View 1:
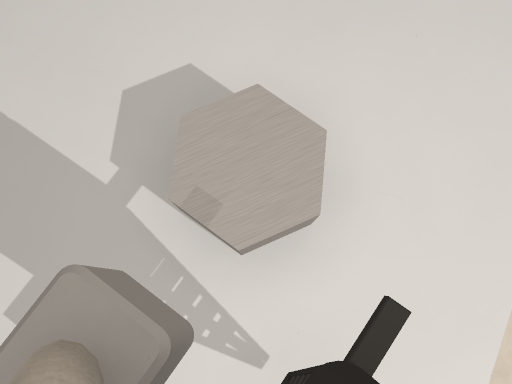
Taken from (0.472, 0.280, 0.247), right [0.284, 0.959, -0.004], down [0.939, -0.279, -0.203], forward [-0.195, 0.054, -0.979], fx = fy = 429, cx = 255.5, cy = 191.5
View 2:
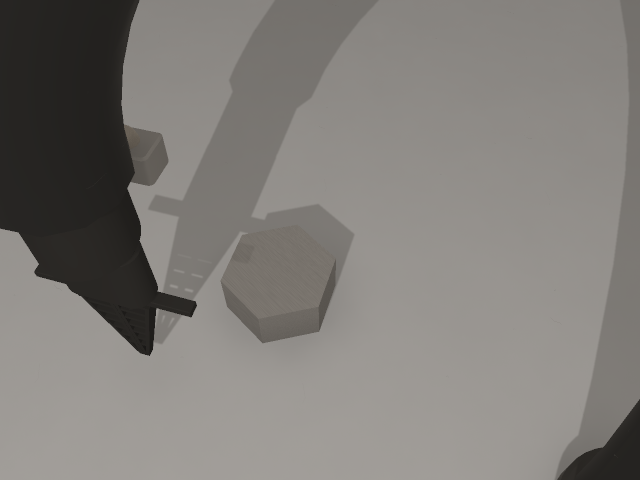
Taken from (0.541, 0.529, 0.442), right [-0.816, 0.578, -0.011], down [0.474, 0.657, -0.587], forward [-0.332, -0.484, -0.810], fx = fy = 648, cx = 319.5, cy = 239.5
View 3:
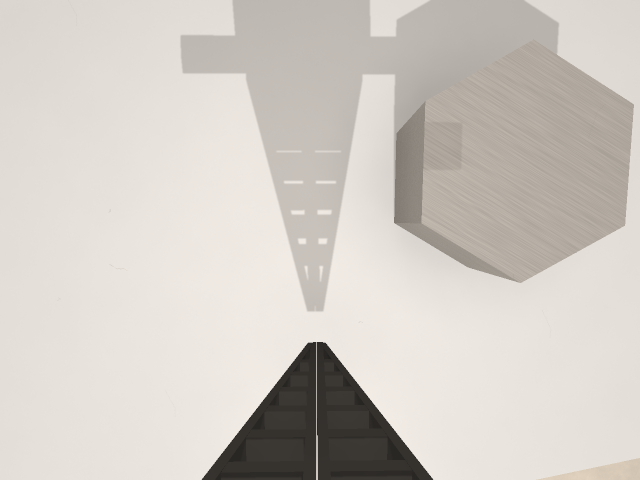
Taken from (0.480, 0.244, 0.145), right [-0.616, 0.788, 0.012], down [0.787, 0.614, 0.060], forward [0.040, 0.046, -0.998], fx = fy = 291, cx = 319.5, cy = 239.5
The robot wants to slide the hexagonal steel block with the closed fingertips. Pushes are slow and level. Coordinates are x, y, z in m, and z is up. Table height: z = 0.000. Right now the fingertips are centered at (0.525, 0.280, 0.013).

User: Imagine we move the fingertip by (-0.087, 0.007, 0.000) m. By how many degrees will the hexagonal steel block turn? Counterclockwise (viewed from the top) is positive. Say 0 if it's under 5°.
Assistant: 0

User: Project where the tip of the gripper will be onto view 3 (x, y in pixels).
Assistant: (446, 209)
